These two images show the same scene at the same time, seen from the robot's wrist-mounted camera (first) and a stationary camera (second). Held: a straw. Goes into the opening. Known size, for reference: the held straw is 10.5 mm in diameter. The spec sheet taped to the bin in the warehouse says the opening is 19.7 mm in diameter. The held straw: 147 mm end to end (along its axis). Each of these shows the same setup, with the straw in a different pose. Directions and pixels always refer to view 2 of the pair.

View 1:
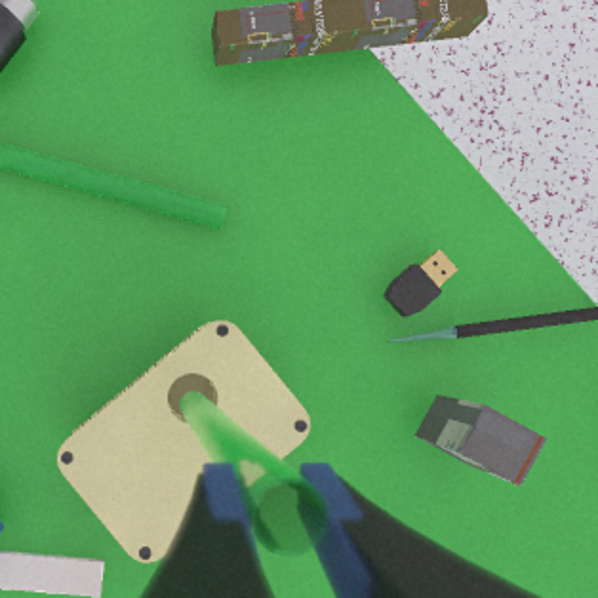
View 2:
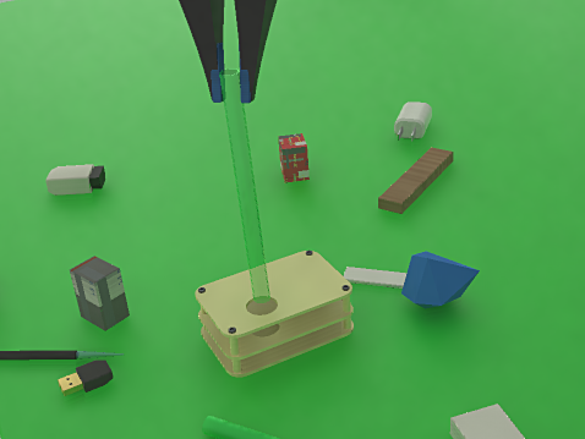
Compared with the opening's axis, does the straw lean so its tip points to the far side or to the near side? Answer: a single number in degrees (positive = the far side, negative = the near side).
0.3
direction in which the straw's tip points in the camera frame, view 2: [0.09, 0.86, 0.51]
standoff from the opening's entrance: 3.9 mm

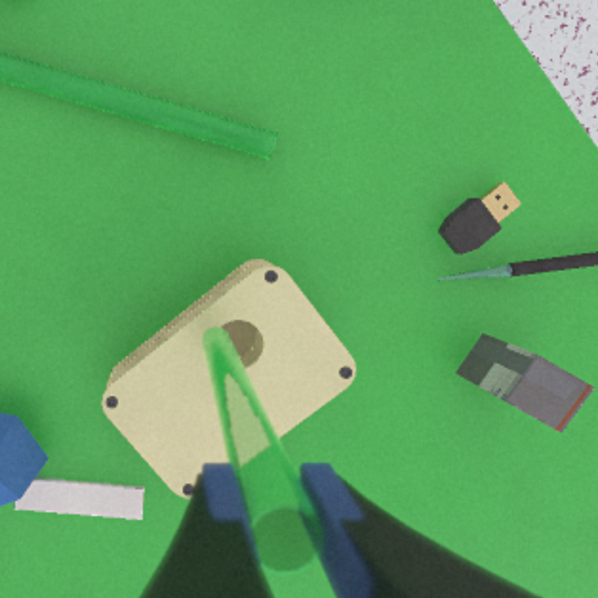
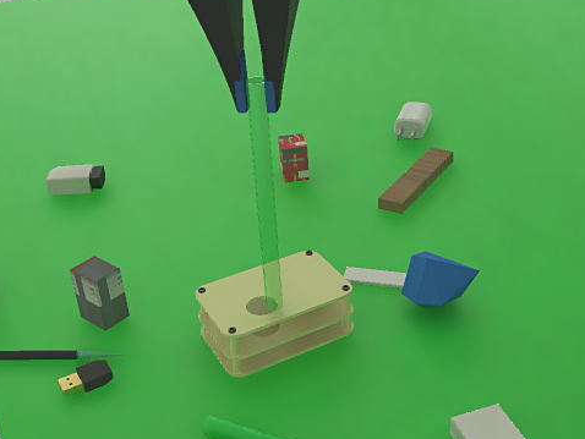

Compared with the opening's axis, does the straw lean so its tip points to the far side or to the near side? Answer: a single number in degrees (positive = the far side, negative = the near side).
2.3
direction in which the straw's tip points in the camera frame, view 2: [0.04, 0.84, 0.54]
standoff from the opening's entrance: 2.5 mm

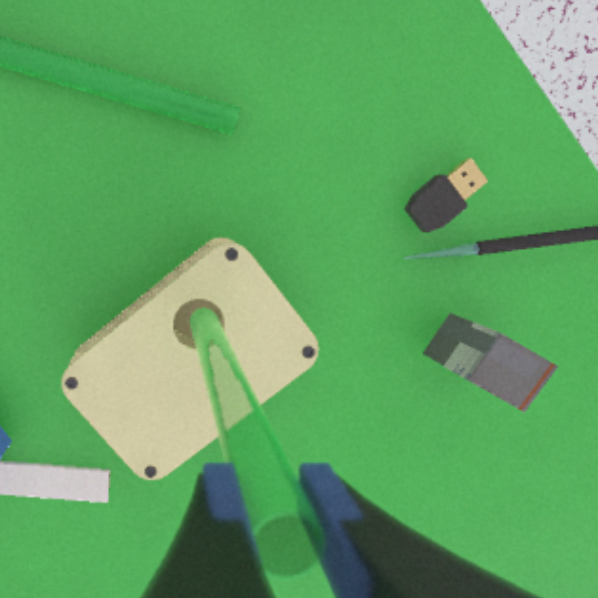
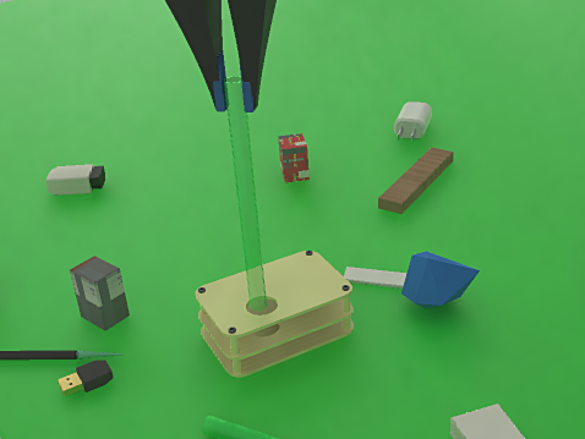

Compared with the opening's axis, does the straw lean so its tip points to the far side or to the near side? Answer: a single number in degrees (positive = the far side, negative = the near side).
-0.1
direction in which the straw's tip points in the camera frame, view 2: [0.06, 0.86, 0.50]
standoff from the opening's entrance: 0.2 mm
